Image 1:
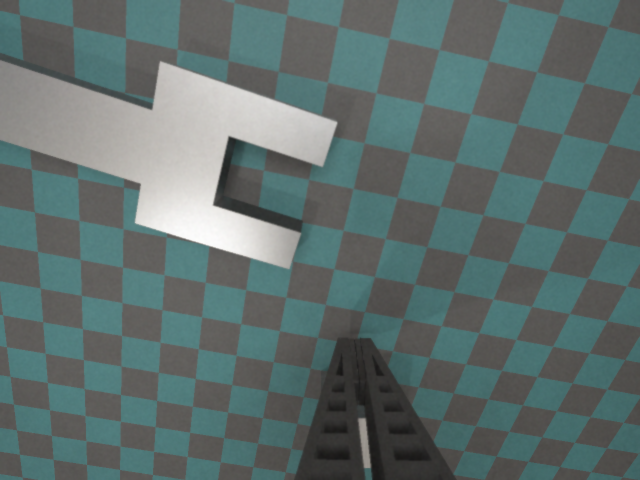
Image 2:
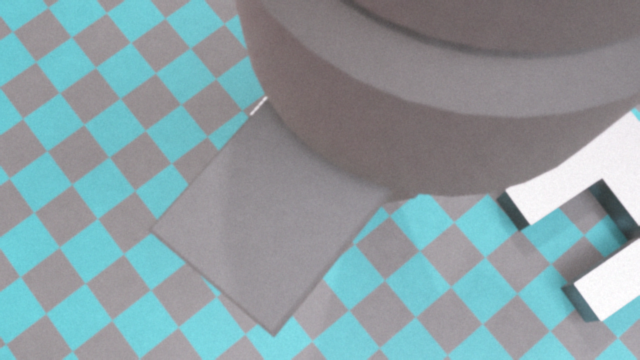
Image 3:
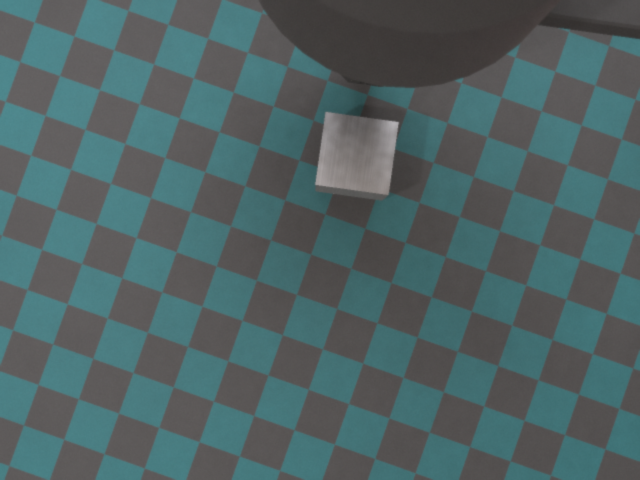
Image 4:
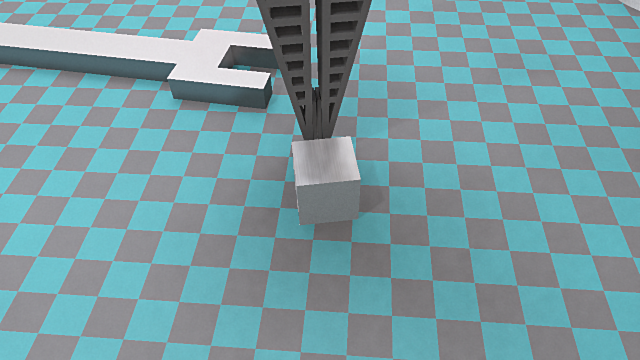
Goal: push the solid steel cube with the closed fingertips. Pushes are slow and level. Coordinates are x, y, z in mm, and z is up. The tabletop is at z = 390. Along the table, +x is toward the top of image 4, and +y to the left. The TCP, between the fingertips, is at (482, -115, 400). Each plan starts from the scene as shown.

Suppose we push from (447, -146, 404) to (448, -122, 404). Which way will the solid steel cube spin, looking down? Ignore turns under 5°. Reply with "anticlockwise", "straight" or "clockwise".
clockwise

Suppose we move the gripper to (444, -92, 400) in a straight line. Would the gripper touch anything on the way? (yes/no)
yes

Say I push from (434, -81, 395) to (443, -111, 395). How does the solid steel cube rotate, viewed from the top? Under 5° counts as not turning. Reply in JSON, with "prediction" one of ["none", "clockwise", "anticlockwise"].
{"prediction": "anticlockwise"}

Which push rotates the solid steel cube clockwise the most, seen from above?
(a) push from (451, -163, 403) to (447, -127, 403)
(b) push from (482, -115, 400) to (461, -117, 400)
(a)

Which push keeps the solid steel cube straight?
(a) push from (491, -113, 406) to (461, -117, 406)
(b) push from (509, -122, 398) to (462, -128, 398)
(a)

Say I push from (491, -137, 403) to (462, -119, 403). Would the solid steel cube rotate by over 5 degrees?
No

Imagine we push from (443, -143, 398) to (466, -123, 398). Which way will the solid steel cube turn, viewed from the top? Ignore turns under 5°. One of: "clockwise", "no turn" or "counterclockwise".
counterclockwise

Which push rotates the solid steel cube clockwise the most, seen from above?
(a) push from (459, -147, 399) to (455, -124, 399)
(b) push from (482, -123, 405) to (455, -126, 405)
(b)
